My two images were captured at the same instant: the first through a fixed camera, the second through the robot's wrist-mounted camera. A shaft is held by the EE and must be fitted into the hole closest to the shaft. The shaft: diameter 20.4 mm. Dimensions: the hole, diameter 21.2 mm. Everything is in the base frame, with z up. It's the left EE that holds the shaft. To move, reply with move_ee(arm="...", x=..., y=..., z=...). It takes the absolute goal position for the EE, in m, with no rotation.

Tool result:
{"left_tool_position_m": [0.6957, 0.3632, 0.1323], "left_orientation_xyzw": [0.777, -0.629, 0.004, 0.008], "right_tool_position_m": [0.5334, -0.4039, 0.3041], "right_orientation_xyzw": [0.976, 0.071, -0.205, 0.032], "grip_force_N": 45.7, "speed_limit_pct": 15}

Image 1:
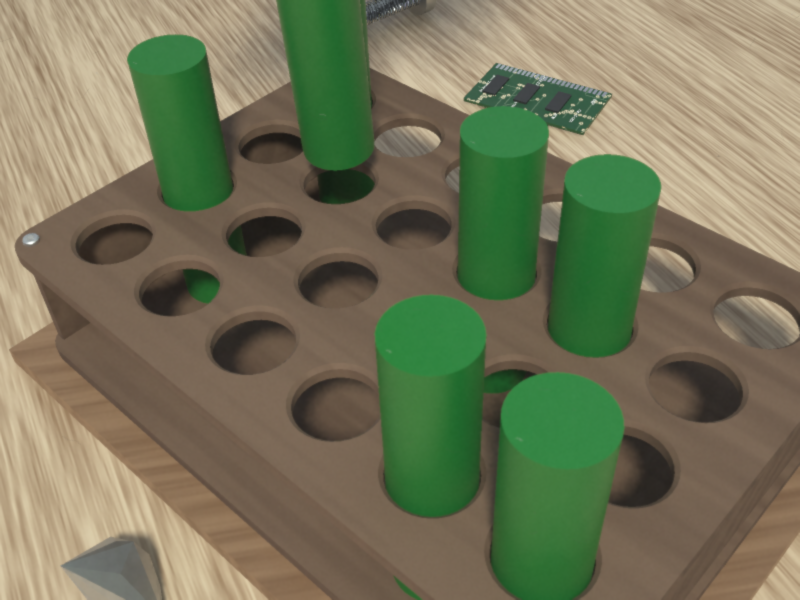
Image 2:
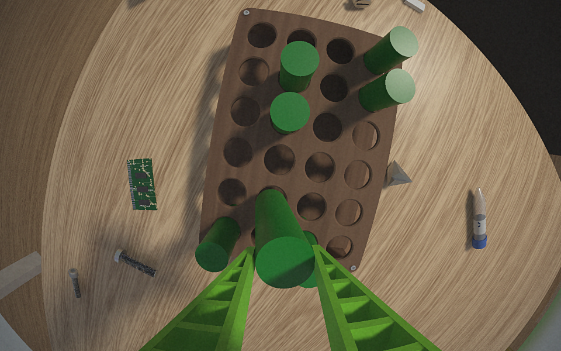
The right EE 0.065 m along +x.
move_ee(arm="right", x=0.5984, y=-0.4039, z=0.3041)
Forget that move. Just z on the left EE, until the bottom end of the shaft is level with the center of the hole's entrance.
move_ee(arm="left", x=0.6957, y=0.3632, z=0.1201)
